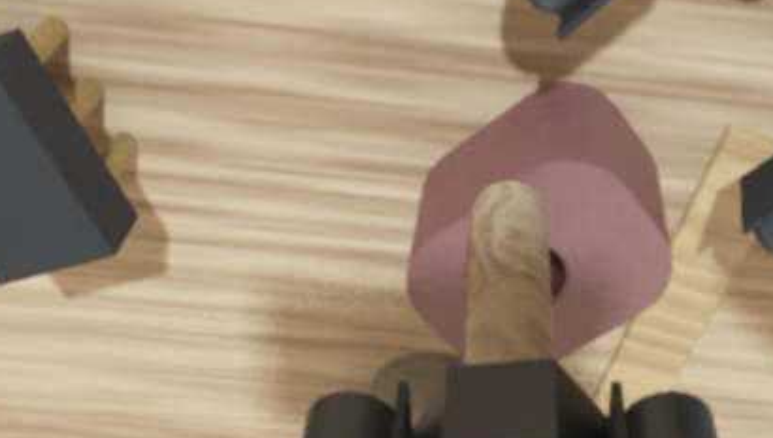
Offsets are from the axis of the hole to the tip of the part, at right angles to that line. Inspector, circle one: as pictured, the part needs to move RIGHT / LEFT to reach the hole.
Right
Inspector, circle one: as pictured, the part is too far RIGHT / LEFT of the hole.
Left
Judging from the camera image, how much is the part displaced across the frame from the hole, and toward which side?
3.7 mm toward the left
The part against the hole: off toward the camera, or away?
toward the camera
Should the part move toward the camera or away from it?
away
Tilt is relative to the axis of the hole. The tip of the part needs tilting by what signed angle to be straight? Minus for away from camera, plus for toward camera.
-2°
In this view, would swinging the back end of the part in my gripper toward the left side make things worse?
No
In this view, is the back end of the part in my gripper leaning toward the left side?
No
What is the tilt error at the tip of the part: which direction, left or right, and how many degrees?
Left, 2°
